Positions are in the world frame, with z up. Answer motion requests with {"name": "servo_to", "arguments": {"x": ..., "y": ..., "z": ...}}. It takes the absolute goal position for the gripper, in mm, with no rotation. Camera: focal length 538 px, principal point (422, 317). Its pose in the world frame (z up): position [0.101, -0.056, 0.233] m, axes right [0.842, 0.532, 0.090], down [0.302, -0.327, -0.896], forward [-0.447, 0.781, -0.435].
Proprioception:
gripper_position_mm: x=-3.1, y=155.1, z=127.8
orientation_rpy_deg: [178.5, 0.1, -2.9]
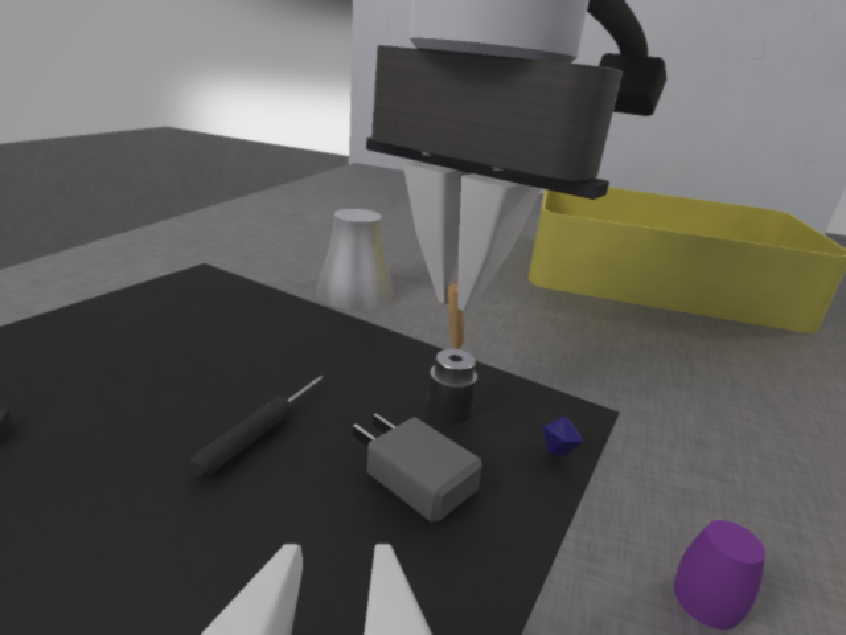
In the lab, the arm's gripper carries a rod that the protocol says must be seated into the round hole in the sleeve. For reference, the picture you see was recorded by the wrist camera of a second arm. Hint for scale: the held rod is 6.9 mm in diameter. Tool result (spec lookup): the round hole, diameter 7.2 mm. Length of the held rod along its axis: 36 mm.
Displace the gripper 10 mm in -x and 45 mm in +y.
{"name": "servo_to", "arguments": {"x": -13.1, "y": 200.1, "z": 127.8}}
